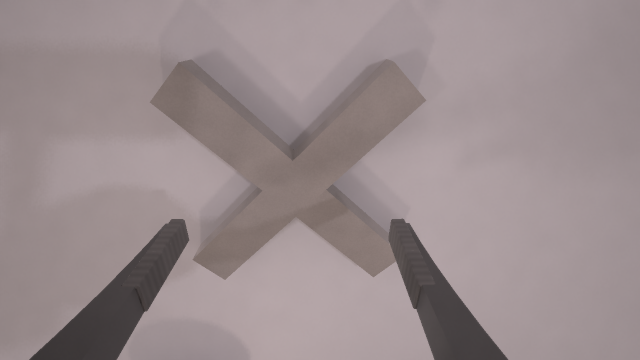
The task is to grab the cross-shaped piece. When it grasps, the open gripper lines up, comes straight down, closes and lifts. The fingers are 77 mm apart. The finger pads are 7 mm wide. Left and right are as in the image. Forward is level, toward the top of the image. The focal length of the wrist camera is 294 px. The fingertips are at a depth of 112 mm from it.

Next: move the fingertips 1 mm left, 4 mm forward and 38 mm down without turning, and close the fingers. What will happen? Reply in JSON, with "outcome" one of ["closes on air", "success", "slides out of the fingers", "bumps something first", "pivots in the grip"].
{"outcome": "success"}

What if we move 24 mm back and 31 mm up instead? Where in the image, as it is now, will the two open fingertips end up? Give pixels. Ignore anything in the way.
(166, 348) and (403, 345)

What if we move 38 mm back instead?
(205, 300) and (380, 299)
